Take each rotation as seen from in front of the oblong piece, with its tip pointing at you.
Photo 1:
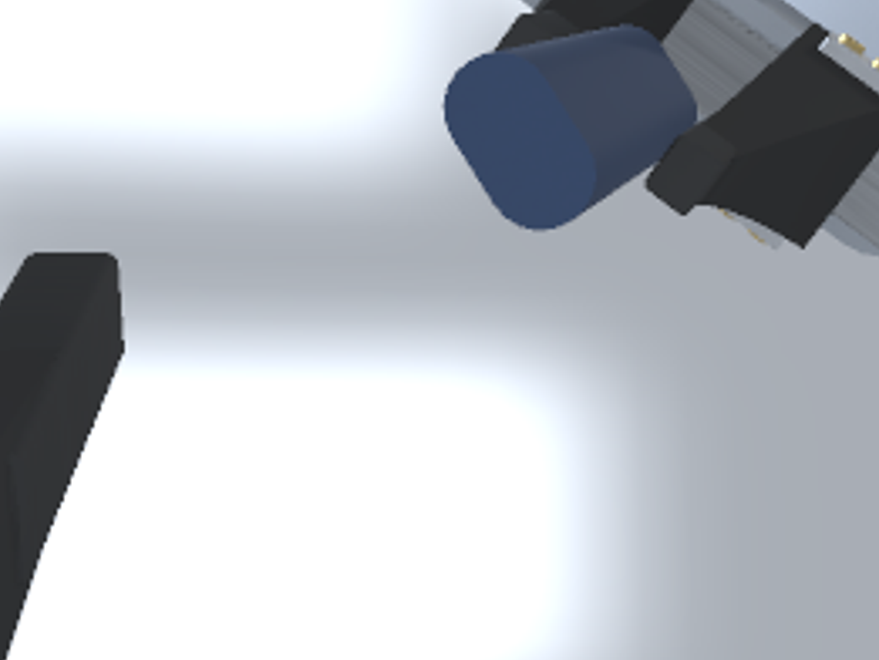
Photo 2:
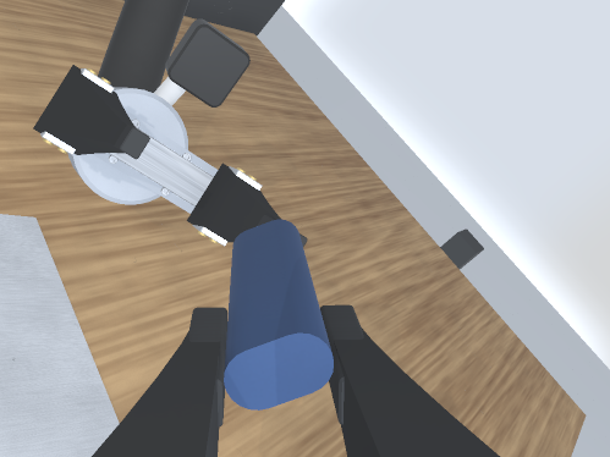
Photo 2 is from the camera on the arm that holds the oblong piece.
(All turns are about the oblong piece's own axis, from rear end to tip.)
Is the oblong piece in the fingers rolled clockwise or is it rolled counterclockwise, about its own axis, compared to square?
clockwise

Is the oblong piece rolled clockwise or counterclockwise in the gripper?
clockwise
